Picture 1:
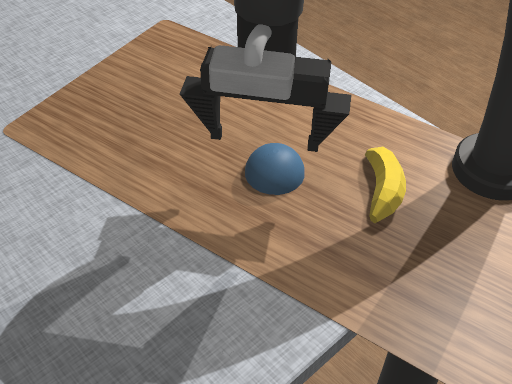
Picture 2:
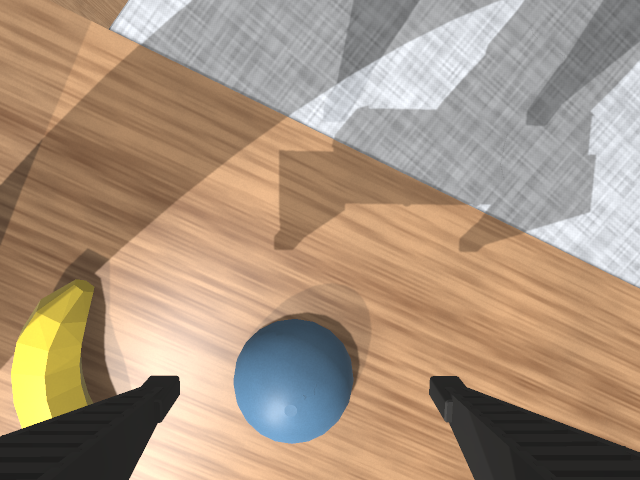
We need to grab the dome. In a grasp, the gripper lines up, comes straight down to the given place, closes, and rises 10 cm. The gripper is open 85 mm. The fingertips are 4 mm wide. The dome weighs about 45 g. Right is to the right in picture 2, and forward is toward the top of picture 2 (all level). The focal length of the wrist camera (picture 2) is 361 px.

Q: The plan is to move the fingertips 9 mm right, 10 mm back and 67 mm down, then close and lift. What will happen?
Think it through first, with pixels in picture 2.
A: Open fingertips: [245, 335] and [405, 336]
Their height above the table: 9 mm
Way in: clear.
The fingers overlap it by 13 mm from their tips.
They only catch its edge, so the first finger pushes it aside.
Answer: A finger catches its edge, and pushes it aside.

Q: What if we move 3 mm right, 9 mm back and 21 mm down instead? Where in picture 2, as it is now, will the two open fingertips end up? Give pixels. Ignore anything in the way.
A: [207, 379] and [418, 380]

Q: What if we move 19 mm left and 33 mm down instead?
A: [163, 345] and [360, 346]

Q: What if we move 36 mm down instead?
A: [209, 343] and [403, 344]
